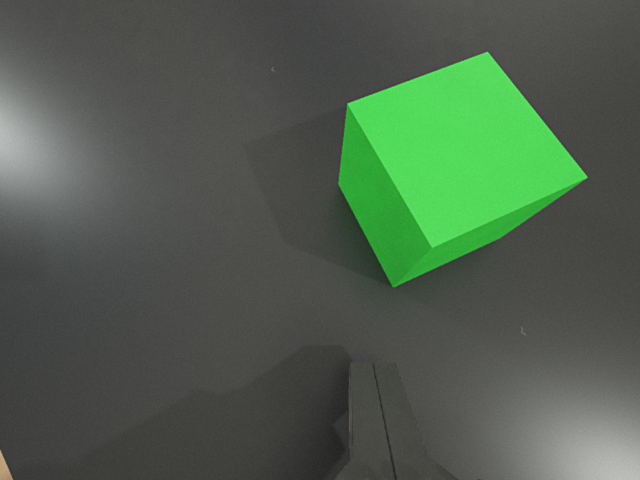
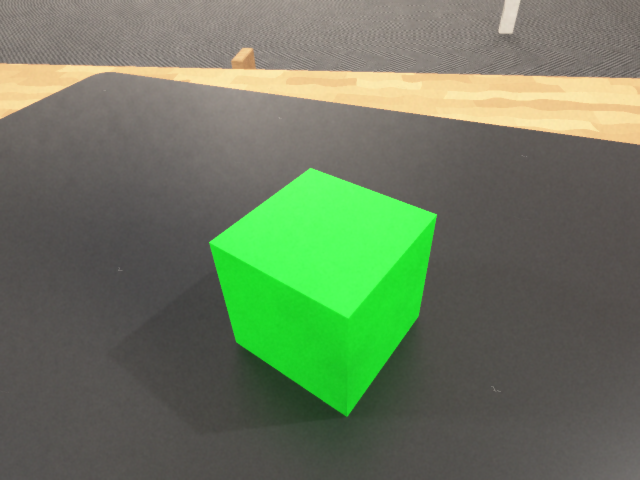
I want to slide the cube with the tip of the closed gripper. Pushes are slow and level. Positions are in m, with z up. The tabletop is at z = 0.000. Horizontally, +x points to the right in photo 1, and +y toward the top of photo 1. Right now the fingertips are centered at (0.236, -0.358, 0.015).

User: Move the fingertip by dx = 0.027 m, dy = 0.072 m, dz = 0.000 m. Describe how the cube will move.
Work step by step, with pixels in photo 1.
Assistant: The push goes from (371, 381) to (423, 209).
In photo 1, it goes mostly up.
The center of mass is at (435, 181). Projected to the push's height, it's at (425, 196).
The push's line passes through the center of mass.
Pushing up, through the center of mass, slides it with almost no turn.
Answer: It slides along with almost no turn.
